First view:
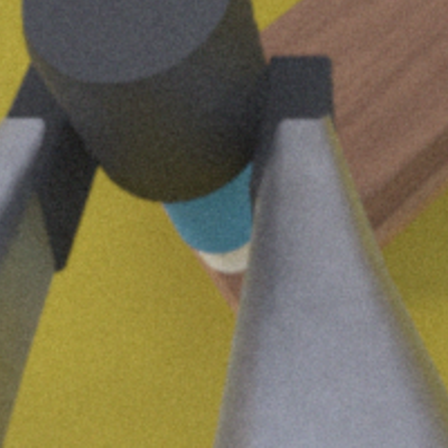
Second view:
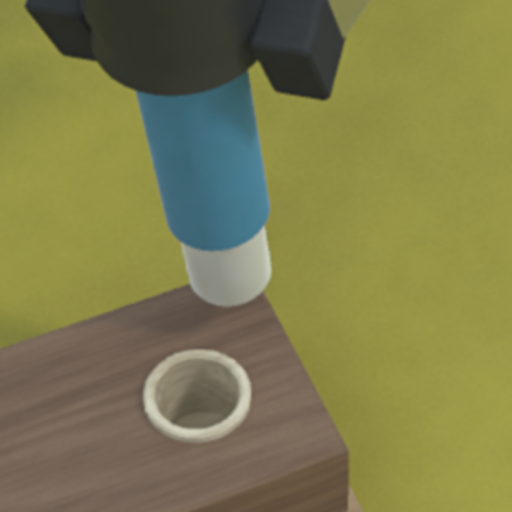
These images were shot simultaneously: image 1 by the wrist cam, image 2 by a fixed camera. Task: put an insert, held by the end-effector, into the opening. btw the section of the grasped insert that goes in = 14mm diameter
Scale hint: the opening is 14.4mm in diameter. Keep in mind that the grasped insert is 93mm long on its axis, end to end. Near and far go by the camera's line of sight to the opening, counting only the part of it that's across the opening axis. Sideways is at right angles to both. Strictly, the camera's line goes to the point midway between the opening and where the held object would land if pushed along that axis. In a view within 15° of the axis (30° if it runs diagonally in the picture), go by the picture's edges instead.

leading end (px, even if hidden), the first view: (234, 232)
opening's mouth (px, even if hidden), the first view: (251, 142)
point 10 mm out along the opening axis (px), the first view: (241, 124)
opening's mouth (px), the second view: (196, 391)
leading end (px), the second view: (230, 274)
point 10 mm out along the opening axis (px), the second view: (192, 357)
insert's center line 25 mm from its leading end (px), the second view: (211, 177)
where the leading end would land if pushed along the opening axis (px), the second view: (232, 303)
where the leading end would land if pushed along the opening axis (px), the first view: (243, 244)
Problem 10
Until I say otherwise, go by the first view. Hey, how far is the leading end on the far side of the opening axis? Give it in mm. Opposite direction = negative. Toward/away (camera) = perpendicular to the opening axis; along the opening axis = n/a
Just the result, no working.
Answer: -15.7
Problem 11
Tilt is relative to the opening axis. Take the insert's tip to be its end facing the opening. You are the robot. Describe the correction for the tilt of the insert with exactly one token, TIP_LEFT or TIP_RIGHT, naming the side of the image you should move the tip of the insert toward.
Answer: TIP_RIGHT
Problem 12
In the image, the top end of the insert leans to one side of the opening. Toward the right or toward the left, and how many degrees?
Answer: Toward the right, 4°
